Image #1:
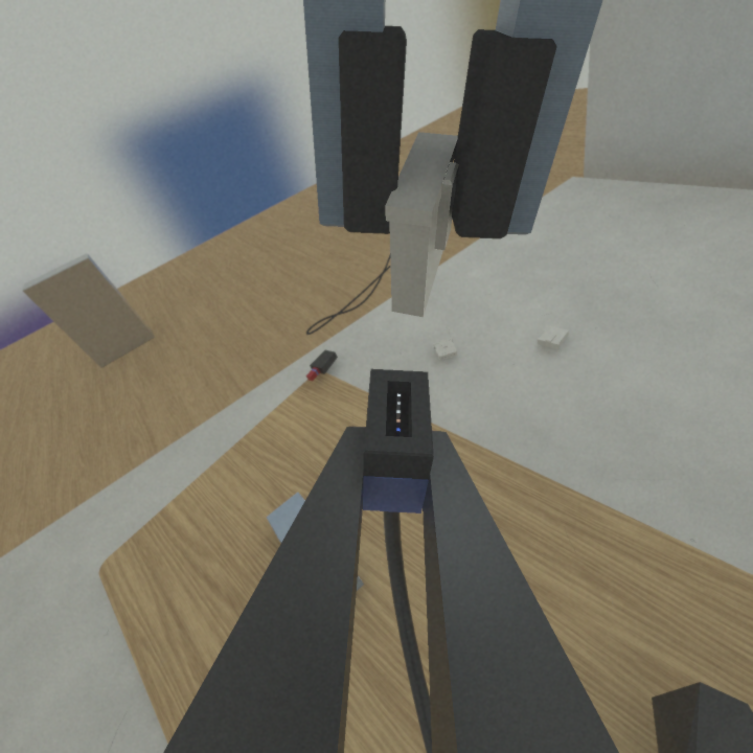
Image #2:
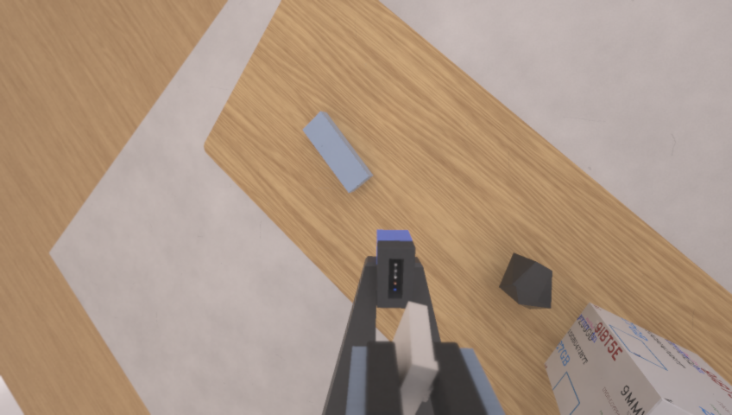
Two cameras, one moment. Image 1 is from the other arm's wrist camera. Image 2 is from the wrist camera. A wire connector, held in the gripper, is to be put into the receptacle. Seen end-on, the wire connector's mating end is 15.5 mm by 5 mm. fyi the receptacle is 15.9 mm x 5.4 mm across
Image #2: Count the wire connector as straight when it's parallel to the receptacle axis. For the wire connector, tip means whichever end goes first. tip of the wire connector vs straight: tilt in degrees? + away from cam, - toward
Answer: -12°
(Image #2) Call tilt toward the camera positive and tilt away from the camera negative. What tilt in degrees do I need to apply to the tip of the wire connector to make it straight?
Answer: -12°
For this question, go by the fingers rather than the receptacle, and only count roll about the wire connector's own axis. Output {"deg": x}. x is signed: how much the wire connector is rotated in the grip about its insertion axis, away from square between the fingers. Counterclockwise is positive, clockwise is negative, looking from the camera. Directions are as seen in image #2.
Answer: {"deg": -14}
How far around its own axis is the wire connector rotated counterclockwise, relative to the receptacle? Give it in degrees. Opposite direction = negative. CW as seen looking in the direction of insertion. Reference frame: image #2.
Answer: -14
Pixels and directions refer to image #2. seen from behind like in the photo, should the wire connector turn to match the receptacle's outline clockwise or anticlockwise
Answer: anticlockwise
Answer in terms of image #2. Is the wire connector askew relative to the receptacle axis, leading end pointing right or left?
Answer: Right
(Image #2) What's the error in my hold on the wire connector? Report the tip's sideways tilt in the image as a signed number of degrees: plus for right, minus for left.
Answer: 6°
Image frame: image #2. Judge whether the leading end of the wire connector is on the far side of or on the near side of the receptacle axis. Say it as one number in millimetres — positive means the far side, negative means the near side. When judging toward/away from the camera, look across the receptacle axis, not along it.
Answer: -0.9
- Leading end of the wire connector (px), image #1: (418, 281)
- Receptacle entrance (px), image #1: (399, 407)
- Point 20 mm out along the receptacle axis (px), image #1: (406, 334)
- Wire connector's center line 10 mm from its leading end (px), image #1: (421, 229)
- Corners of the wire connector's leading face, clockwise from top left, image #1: (414, 248), (442, 252), (423, 318), (391, 312)
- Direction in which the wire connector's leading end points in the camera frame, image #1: [0.05, 0.54, 0.84]
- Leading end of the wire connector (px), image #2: (408, 323)
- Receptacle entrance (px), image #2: (395, 279)
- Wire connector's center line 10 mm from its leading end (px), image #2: (410, 355)
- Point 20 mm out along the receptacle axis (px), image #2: (400, 307)
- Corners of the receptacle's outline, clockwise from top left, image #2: (389, 258), (403, 258), (402, 298), (387, 298)
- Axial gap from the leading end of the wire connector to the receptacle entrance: 30.3 mm
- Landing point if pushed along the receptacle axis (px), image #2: (399, 276)
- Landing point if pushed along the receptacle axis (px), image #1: (404, 403)
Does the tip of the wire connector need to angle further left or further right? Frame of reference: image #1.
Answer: Further left
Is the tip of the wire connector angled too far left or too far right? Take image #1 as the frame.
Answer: Too far right
